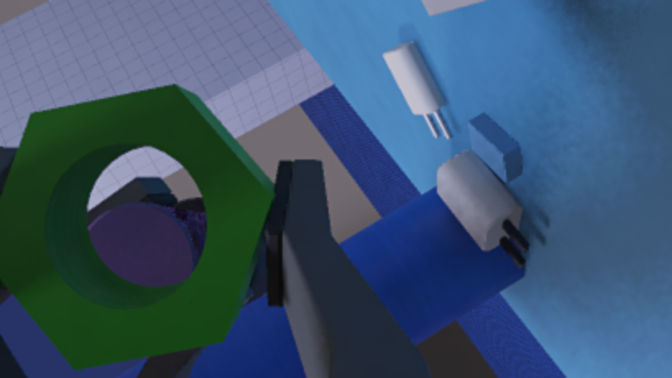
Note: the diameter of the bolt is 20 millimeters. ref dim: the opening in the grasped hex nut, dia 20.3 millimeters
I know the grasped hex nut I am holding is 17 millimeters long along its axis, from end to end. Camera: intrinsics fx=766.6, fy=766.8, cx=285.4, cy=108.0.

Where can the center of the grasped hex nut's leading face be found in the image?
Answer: (156, 215)

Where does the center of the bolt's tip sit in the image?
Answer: (134, 265)

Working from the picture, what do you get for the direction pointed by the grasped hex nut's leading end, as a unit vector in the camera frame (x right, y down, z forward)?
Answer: [0.05, 0.07, 1.00]

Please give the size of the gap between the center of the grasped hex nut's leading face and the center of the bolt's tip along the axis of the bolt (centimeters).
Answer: 0.65 cm

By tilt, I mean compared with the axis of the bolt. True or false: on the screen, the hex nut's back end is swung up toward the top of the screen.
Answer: False

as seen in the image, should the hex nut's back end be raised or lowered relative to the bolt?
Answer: it should be raised.

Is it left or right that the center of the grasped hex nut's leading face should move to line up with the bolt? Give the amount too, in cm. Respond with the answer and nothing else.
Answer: left, 0.48 cm

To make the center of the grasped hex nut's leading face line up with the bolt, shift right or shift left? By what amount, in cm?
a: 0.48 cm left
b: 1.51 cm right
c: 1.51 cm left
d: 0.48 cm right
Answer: a

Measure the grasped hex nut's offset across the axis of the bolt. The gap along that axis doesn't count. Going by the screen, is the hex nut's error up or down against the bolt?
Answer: The error is up on the screen.
